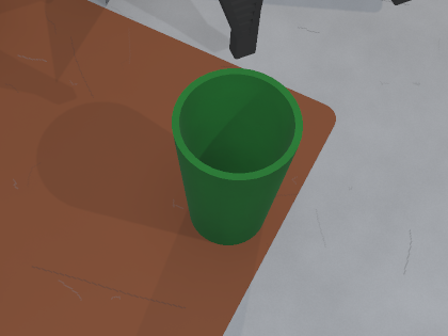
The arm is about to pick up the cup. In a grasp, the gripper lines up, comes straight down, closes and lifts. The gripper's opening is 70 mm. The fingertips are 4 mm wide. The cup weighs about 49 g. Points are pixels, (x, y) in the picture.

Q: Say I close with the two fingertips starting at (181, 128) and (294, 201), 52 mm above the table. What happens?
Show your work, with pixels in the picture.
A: Way in: clear.
The fingers overlap it by 41 mm from their tips.
Width at the pads: 57 mm
Once gripped, the pads press on it about 5° from head-on.
Weight: about 49 g
Center of mass: (231, 171), 2 mm horizontally from the middle of where it's gripped
The pads can hold that.
Answer: It's held firmly, and lifts cleanly.
